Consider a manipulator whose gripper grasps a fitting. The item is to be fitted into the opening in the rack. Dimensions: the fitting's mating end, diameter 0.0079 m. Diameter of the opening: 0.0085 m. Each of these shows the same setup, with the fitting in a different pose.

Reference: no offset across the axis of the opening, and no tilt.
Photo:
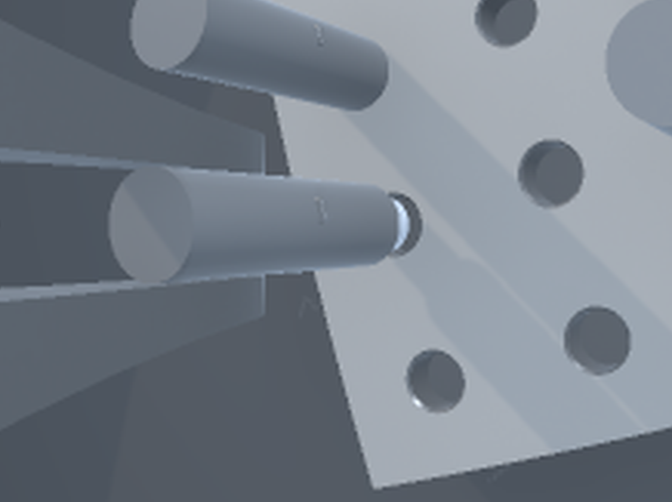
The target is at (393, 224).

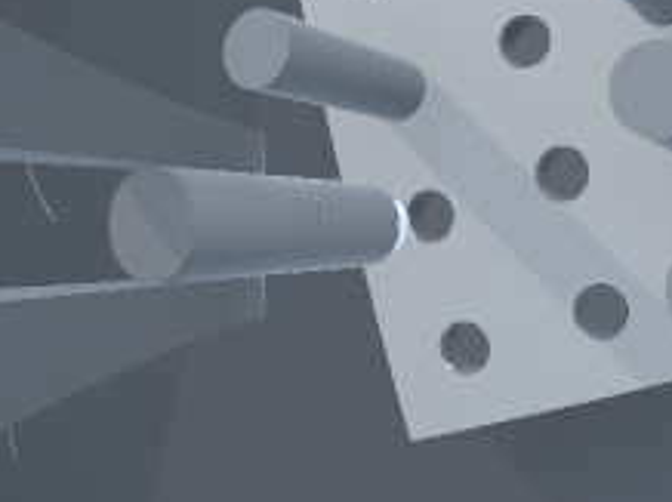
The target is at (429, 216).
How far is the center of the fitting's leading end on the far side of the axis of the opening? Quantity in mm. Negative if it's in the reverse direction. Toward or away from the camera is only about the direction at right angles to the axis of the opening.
-5.8

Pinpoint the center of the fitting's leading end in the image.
(385, 224)

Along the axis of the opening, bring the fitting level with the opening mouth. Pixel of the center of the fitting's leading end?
(460, 224)

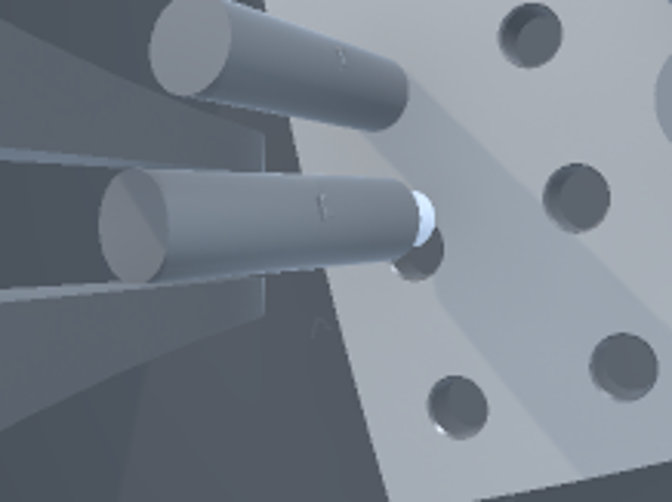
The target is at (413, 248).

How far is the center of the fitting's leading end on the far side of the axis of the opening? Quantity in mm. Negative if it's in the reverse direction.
-0.8

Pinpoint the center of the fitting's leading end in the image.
(412, 218)

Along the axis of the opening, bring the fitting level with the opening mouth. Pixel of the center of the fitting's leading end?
(418, 218)

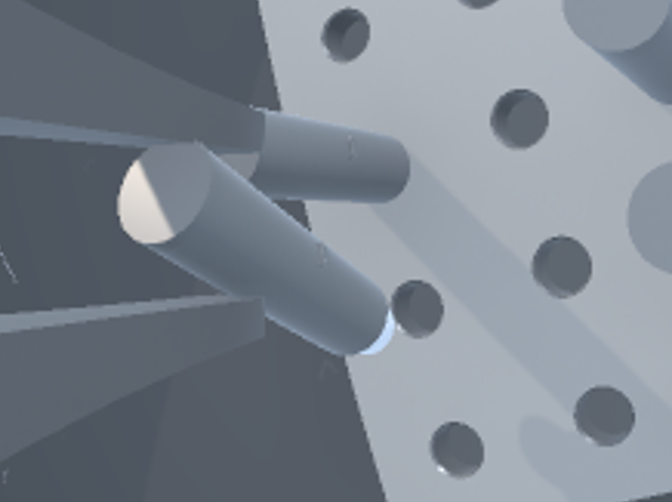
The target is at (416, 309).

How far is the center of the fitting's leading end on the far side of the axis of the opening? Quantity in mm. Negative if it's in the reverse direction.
0.0

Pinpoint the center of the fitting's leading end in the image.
(369, 328)

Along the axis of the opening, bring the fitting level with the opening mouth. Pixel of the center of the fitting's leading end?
(418, 317)

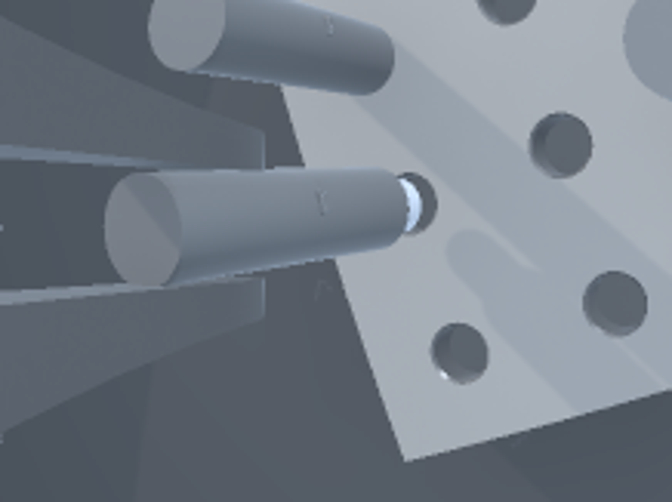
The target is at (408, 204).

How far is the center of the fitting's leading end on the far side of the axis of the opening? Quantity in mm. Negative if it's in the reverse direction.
-1.5

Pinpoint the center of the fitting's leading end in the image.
(398, 206)

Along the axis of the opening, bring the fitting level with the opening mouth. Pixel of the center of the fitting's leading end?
(417, 204)

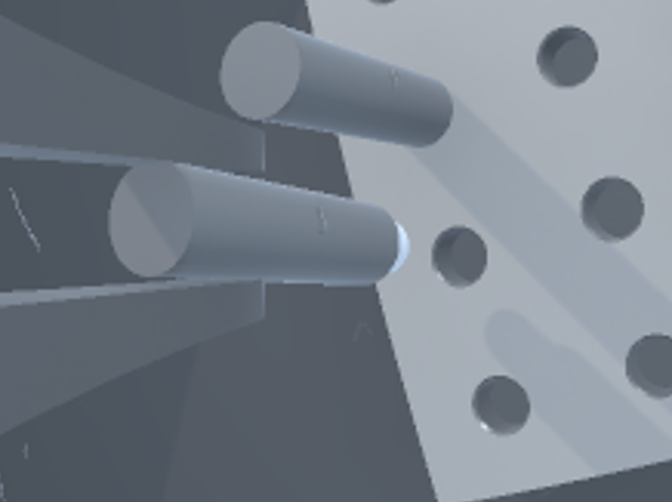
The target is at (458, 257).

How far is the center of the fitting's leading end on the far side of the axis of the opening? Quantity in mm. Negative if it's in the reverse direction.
6.3

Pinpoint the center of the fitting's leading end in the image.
(385, 246)

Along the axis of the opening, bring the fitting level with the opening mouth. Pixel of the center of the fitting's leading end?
(420, 244)

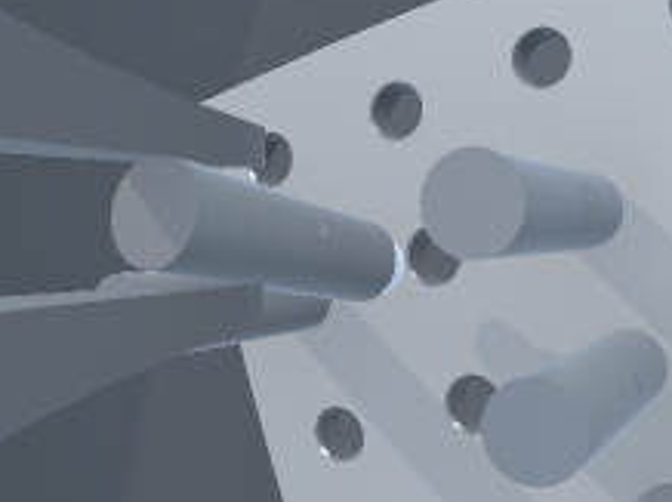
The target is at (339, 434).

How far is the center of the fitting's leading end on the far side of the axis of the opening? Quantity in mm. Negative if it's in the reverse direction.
-21.8

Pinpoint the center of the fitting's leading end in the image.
(380, 266)

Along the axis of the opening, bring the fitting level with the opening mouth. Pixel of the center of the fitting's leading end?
(414, 263)

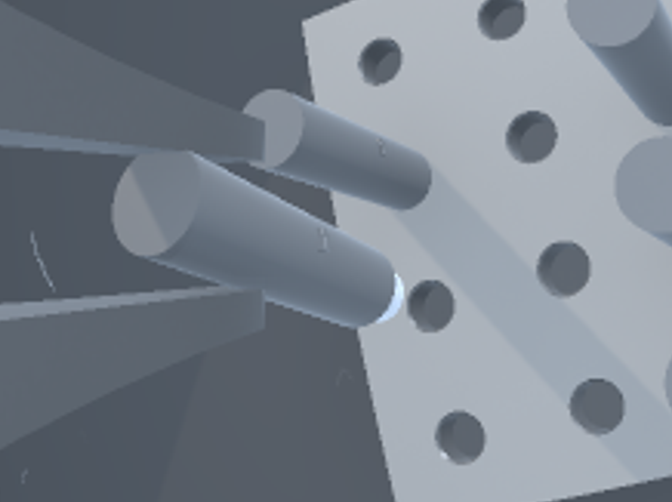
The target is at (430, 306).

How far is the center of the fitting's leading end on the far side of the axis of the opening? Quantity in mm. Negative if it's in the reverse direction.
-5.5

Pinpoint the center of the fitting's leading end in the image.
(379, 295)

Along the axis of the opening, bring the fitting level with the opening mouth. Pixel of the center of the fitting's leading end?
(459, 303)
